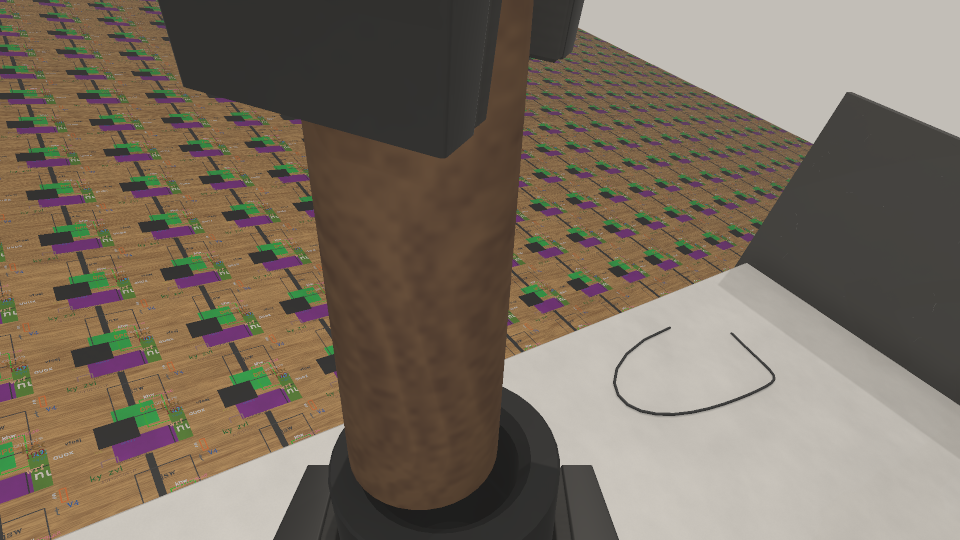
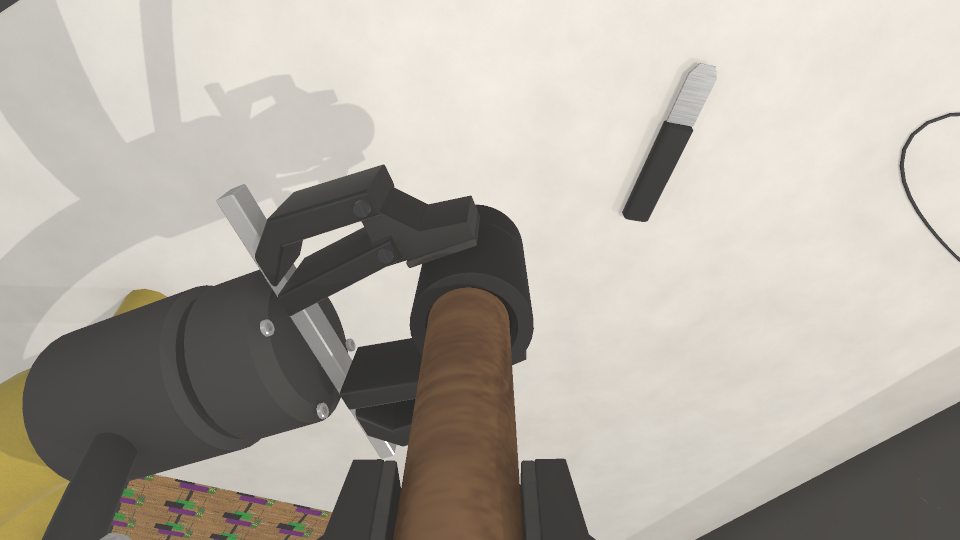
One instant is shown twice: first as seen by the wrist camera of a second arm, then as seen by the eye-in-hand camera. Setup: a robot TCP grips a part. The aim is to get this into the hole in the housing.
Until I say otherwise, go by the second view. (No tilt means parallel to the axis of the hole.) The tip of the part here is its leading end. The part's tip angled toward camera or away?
toward
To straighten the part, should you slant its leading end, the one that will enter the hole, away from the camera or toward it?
away
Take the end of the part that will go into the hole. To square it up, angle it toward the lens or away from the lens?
Away from the lens
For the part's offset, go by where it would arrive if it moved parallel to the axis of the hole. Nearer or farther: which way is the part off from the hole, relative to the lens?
Nearer
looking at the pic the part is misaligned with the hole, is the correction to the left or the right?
to the right
